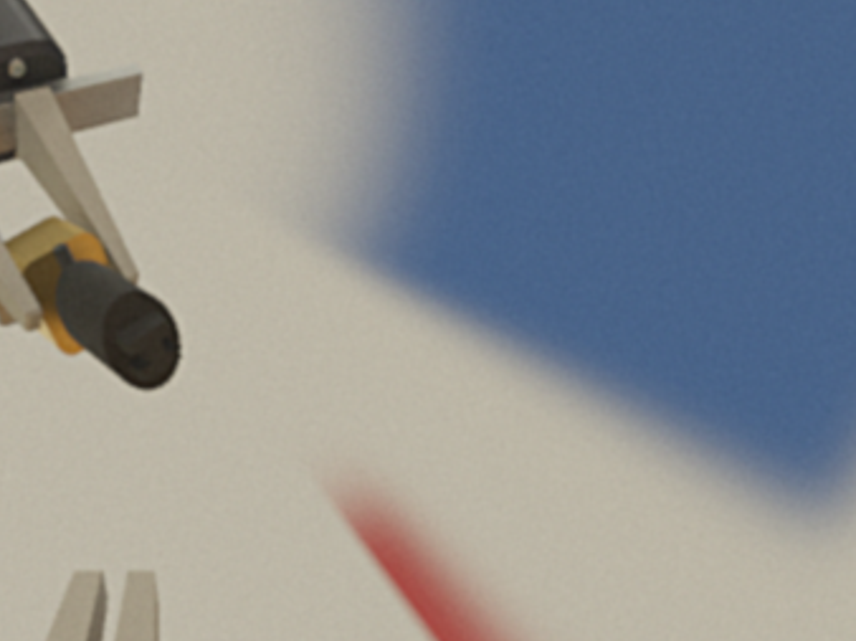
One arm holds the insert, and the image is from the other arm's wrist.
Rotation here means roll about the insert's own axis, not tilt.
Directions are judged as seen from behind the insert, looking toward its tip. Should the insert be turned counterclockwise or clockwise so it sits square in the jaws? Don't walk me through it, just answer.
Counterclockwise
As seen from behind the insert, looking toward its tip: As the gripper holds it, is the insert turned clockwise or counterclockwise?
Clockwise
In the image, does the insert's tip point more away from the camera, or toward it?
Toward
